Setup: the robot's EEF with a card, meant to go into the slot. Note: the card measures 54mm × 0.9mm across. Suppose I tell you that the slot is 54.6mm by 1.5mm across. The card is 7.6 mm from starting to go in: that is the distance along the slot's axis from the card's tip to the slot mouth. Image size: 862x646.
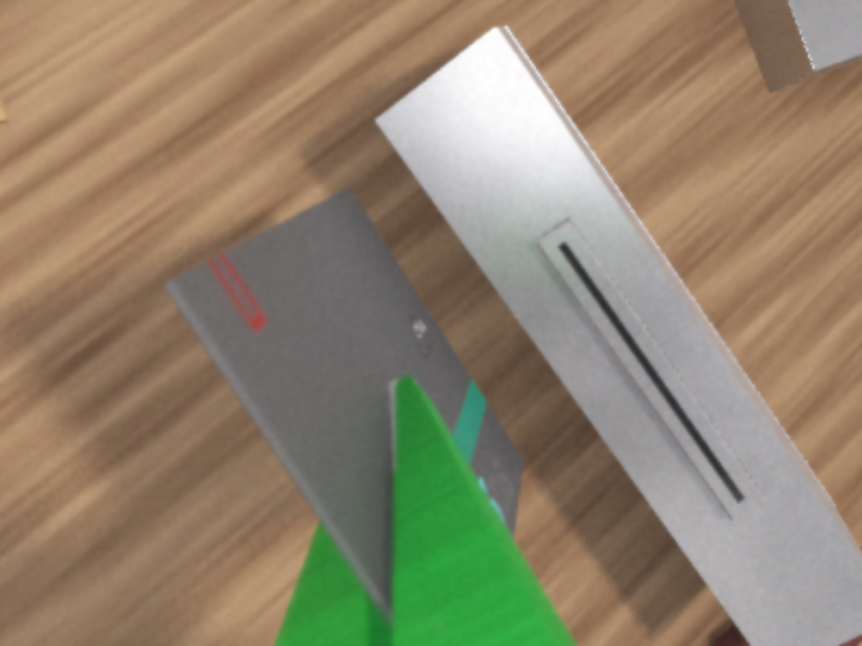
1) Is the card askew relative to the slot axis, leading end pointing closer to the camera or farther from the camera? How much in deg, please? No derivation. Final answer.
2 deg farther
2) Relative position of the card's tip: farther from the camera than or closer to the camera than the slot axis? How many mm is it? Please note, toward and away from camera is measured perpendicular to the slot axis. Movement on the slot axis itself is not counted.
10.6 mm closer
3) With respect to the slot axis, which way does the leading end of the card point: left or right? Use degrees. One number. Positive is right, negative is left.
+1
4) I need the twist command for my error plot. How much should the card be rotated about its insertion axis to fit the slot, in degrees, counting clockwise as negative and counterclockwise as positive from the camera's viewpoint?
3°
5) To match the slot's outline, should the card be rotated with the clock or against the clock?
against
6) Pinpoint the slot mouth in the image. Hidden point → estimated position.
(653, 374)
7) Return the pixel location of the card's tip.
(436, 326)
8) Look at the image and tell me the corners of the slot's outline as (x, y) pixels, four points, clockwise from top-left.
(560, 250), (567, 245), (742, 495), (735, 499)
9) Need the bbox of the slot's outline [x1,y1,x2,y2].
[560, 245, 742, 499]
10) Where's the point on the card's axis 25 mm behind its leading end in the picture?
(415, 364)
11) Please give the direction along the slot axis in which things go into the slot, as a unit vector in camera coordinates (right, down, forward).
[0.19, -0.30, 0.93]
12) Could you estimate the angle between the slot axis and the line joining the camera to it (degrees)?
18
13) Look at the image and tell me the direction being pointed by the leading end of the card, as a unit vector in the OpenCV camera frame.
[0.22, -0.27, 0.94]
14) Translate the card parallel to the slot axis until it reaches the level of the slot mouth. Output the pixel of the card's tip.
(440, 315)
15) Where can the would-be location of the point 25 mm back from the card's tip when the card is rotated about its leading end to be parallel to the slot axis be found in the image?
(420, 369)
